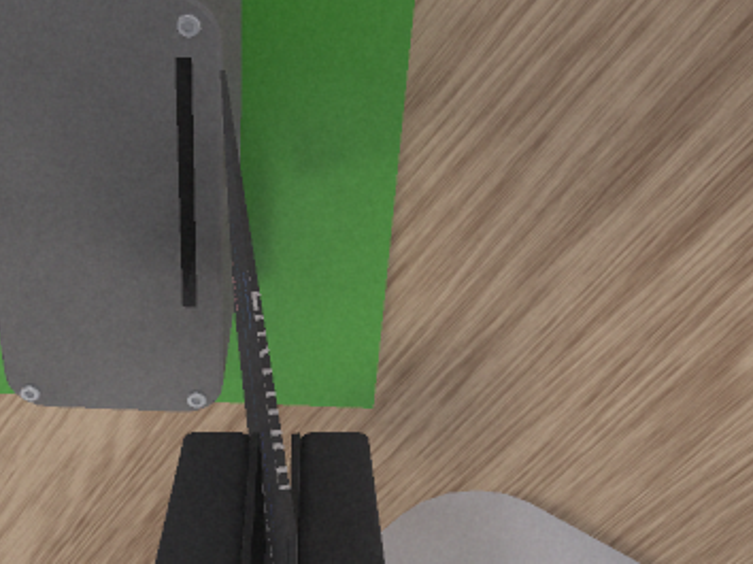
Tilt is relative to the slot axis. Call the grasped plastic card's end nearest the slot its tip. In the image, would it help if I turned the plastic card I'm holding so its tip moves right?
Yes
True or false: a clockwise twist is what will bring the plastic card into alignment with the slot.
True
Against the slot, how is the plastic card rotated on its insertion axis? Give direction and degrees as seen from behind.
Anticlockwise 3°
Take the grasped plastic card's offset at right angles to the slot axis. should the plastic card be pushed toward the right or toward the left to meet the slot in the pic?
toward the left
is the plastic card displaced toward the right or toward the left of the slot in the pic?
toward the right
